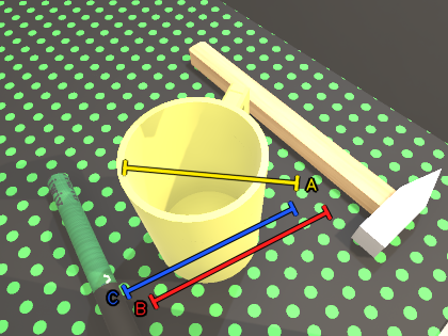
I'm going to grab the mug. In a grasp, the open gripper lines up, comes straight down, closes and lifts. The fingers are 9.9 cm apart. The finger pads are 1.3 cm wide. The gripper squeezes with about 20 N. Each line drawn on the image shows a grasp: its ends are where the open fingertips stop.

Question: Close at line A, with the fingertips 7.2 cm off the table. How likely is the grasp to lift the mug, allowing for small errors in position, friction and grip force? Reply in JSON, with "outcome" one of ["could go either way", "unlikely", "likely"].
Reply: {"outcome": "likely"}
